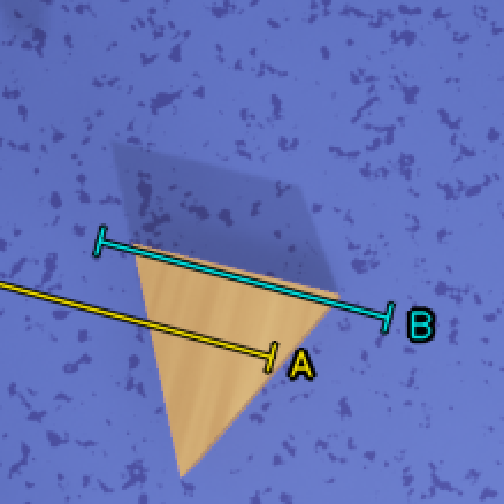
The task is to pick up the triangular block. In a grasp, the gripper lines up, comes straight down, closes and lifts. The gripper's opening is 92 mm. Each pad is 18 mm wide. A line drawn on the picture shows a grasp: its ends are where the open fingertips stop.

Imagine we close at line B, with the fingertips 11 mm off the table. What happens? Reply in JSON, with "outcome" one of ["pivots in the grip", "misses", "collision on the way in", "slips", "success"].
{"outcome": "success"}
